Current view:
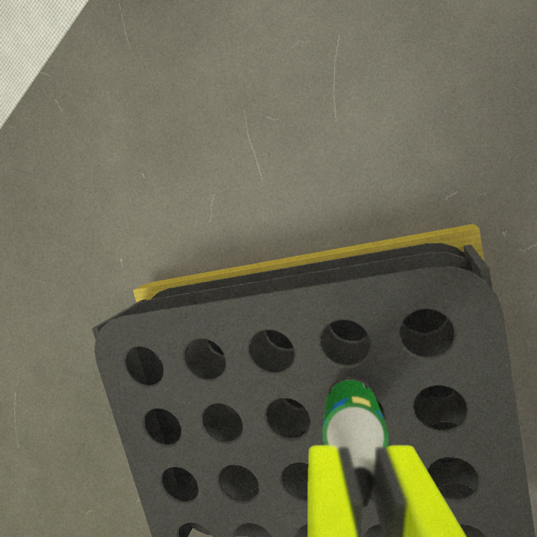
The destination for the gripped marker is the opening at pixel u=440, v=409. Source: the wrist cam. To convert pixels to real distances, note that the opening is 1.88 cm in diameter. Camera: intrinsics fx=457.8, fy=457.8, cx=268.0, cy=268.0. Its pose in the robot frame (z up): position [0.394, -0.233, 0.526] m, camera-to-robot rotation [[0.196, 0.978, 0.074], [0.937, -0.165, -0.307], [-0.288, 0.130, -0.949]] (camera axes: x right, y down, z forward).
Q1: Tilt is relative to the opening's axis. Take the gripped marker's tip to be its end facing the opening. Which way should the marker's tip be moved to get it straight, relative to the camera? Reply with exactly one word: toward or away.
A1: toward
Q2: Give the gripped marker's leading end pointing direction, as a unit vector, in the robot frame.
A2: [0.17, -0.17, -0.97]
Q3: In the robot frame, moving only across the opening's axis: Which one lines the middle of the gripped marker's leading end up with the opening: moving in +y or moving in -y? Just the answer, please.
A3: +y
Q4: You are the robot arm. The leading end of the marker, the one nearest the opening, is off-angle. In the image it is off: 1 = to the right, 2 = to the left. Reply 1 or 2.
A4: 2
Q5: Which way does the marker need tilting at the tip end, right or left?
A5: Right
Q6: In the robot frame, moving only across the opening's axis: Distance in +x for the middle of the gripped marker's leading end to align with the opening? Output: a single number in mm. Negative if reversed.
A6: 8.8
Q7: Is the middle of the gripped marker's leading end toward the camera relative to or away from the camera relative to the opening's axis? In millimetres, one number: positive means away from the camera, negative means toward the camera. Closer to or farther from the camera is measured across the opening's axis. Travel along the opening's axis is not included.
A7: -3.0
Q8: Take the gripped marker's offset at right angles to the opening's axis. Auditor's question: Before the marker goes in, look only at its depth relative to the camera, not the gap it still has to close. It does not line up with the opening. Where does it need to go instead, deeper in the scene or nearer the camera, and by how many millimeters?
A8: Deeper in the scene, 3.0 mm
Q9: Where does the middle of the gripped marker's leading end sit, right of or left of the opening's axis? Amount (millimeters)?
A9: Left, 32.4 mm
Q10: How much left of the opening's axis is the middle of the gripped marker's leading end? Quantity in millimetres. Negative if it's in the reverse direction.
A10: 32.4
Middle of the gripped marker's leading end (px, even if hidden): (350, 400)
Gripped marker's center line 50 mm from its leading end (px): (355, 439)
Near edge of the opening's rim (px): (440, 386)
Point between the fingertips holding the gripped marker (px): (360, 471)
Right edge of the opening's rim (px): (467, 411)
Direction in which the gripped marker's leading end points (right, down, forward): [0.15, 0.07, 0.99]
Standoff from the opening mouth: 4.5 mm
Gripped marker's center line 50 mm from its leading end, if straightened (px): (333, 491)
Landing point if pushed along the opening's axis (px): (351, 394)
